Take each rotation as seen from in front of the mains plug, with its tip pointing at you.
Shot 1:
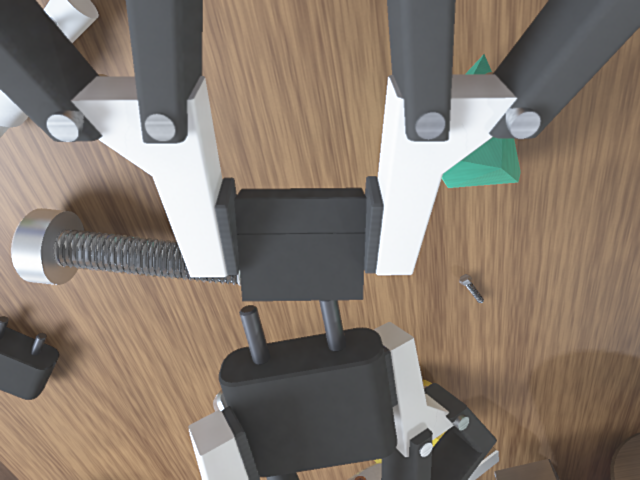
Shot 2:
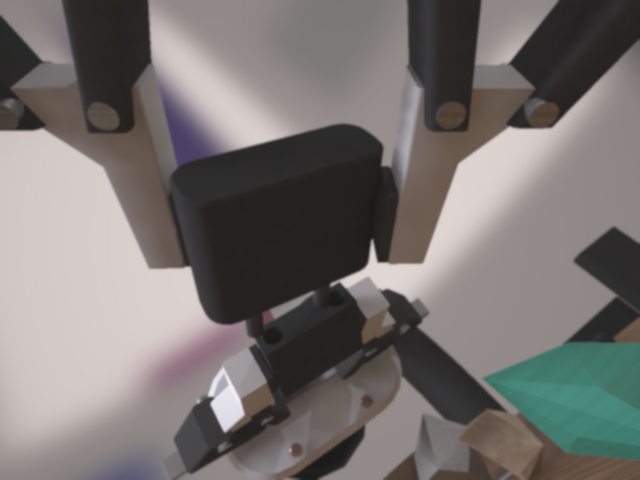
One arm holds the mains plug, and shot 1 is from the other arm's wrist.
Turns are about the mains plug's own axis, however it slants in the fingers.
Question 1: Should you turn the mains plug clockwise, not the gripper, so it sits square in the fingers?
no
